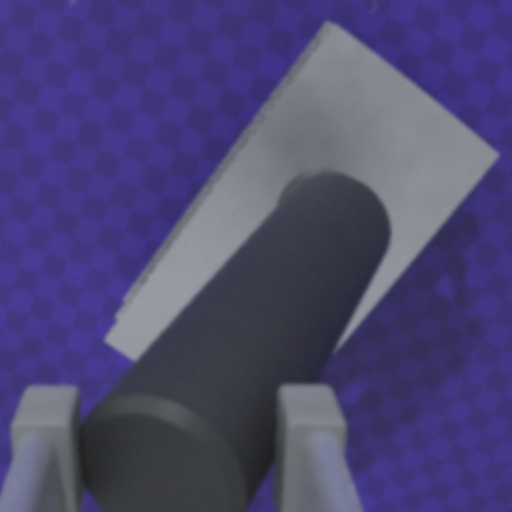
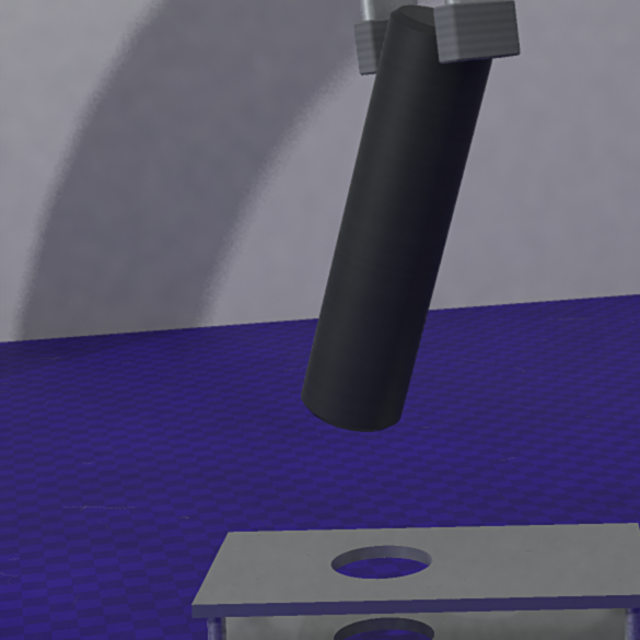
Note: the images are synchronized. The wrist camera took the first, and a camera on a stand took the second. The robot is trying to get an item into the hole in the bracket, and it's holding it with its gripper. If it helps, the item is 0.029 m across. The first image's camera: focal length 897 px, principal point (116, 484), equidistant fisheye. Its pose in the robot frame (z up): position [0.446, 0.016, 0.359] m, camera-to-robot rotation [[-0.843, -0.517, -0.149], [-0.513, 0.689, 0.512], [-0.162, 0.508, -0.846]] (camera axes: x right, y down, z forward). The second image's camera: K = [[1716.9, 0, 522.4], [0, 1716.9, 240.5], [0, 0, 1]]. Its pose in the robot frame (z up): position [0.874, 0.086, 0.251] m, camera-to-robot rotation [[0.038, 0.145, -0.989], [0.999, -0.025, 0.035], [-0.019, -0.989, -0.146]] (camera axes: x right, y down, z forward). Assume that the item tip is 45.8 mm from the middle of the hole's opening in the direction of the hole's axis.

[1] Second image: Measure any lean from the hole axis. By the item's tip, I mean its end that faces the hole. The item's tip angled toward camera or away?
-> away

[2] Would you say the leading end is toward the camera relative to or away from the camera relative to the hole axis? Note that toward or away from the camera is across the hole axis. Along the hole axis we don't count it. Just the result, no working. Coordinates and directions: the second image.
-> toward
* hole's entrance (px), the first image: (323, 214)
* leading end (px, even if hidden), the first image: (337, 224)
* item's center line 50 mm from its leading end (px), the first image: (280, 304)
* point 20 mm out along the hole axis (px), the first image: (327, 231)
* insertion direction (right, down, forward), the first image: [0.16, -0.51, 0.85]
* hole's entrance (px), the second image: (381, 561)
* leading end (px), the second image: (349, 410)
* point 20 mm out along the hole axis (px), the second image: (379, 494)
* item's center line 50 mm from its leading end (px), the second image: (389, 248)
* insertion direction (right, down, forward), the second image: [0.02, 0.99, 0.15]
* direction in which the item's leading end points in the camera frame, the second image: [-0.25, 0.92, 0.31]
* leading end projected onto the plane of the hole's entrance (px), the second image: (355, 567)
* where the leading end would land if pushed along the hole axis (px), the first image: (327, 188)

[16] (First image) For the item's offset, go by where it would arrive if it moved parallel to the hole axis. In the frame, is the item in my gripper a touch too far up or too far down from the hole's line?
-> up

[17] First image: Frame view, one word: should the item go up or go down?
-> down
